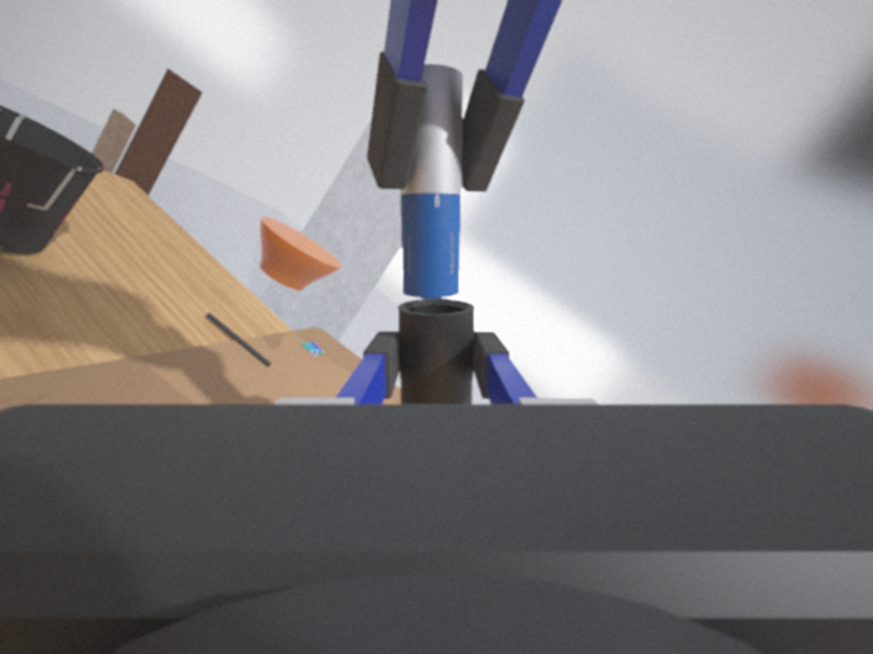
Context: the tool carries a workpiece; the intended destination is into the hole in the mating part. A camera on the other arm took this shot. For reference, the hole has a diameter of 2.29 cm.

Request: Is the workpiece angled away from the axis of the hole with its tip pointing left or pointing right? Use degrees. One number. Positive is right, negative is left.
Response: 0
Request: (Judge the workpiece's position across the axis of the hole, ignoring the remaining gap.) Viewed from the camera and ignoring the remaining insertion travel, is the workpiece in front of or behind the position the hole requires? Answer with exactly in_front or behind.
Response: in_front
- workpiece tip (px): (431, 293)
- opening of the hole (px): (436, 305)
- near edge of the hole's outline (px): (436, 312)
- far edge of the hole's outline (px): (436, 299)
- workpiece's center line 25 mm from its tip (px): (430, 223)
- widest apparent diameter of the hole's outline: 57 px
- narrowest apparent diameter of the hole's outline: 13 px
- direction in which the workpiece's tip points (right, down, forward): [0.00, 0.96, 0.28]
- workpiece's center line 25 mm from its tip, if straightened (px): (430, 223)
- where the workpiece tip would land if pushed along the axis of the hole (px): (431, 311)
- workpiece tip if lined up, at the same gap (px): (436, 288)
